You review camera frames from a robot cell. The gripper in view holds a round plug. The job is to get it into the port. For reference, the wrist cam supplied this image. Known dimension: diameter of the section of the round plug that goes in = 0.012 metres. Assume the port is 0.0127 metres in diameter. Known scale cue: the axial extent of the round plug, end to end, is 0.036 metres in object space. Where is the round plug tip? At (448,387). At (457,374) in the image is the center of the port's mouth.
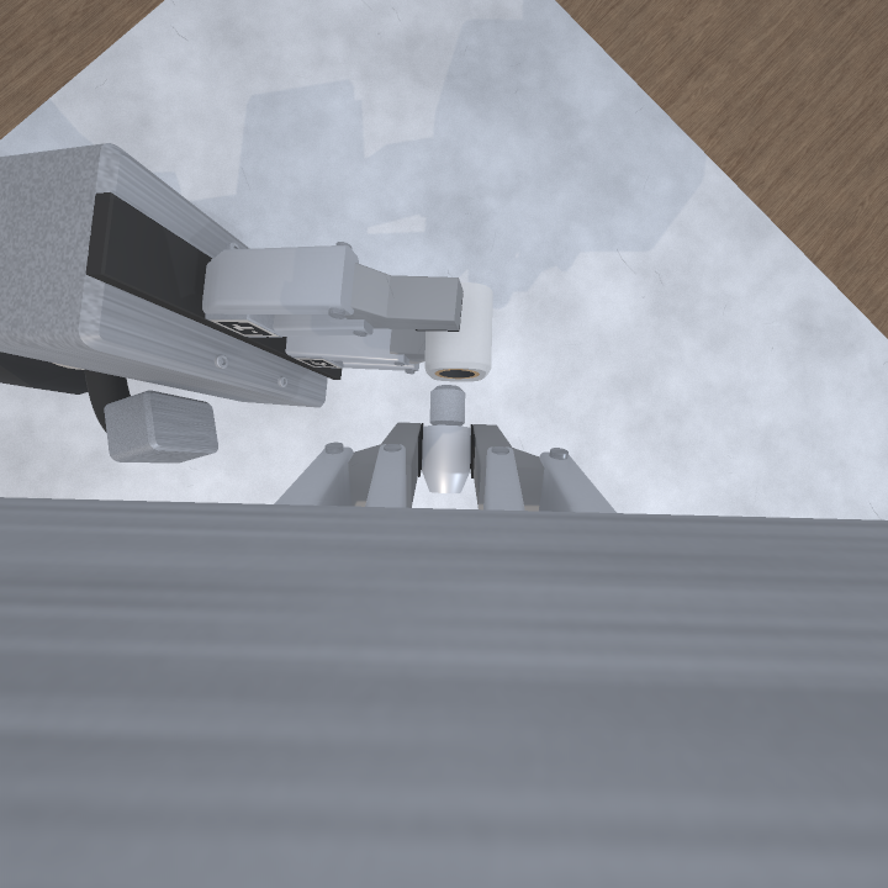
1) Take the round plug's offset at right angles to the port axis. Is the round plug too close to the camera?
Yes.

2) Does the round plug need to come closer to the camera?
No.

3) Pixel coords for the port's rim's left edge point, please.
(439,373)

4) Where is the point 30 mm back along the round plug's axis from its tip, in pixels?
(445,475)

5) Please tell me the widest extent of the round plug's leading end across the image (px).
24 px

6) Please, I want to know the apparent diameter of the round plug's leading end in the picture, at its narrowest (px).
5 px

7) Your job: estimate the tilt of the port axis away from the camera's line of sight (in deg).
77.3°

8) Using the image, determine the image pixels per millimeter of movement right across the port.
2.8

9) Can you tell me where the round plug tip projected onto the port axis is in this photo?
(456,389)

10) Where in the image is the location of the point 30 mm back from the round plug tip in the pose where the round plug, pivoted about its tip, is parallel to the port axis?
(446,474)

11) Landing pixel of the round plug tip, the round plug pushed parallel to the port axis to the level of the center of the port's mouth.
(448,371)

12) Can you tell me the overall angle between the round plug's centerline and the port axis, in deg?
2.4°
